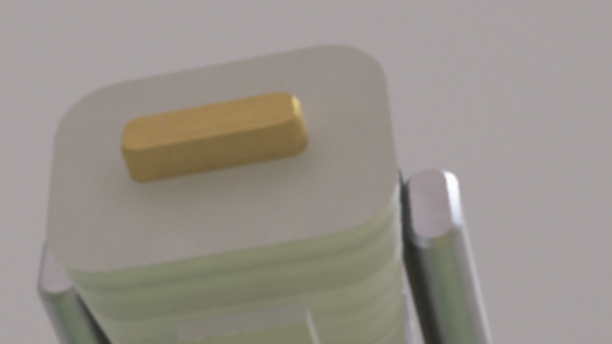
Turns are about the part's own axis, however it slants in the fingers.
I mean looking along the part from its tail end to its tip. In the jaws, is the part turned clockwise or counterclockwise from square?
clockwise
